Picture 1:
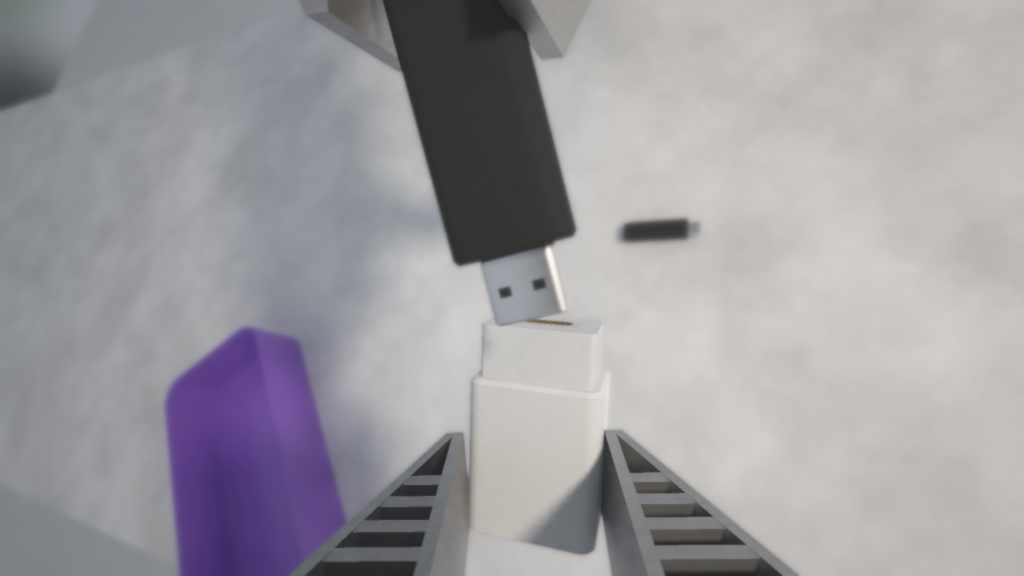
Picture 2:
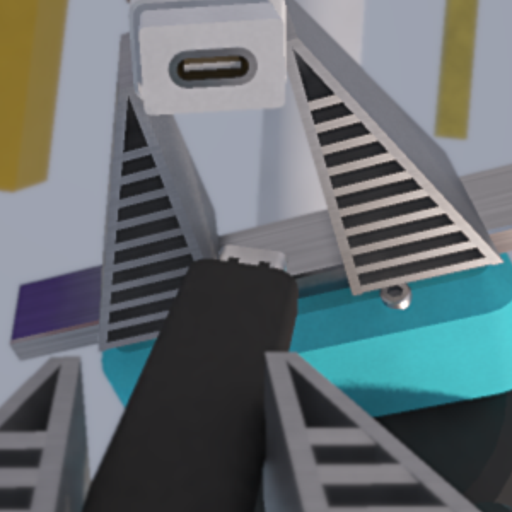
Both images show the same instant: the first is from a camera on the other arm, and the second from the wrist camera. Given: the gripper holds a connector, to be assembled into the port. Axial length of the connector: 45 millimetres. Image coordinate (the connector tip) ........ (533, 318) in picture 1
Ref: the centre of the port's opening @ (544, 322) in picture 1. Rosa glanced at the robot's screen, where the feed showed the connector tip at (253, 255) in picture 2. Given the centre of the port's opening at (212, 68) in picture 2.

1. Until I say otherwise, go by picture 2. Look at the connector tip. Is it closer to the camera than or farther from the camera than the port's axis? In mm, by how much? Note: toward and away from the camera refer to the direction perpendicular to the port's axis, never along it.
23.0 mm farther
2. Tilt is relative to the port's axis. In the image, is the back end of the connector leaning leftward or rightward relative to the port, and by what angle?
Leftward, 17°
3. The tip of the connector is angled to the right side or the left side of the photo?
It is angled to the right side.
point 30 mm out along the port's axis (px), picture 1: (553, 118)
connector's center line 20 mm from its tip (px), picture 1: (483, 126)
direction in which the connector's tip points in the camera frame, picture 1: [0.25, 0.97, 0.05]
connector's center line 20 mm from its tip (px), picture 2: (217, 364)
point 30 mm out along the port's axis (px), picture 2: (238, 181)
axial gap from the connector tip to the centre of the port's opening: 4.9 mm
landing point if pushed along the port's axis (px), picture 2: (249, 235)
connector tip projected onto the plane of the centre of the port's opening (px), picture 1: (531, 364)
